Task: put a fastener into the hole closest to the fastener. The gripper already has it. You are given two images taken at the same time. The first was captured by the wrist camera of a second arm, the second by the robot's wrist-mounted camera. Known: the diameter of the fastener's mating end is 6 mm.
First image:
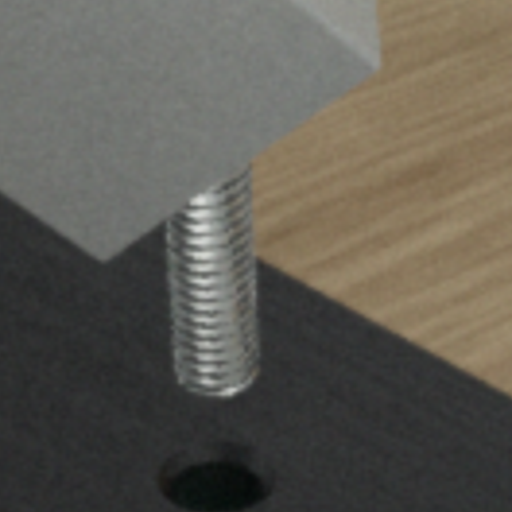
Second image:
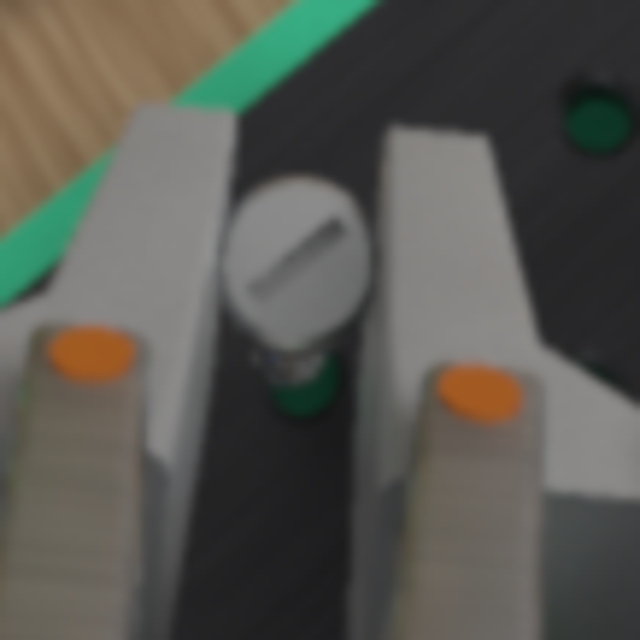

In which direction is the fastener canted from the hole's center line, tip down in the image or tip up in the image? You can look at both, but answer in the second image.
Up
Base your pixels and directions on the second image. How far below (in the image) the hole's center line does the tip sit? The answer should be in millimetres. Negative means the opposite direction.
0.0
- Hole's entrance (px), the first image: (216, 477)
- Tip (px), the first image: (217, 370)
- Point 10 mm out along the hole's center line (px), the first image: (217, 363)
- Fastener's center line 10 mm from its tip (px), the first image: (211, 264)
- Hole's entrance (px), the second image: (301, 373)
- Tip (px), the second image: (288, 351)
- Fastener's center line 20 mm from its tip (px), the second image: (292, 311)
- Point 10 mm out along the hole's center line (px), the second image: (286, 350)
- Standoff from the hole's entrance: 9.5 mm
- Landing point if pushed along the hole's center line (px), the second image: (303, 374)
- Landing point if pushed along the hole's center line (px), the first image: (216, 478)
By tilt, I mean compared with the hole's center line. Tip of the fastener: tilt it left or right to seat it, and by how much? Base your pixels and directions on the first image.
Left by 2°
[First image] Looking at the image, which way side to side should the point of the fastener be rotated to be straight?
Left
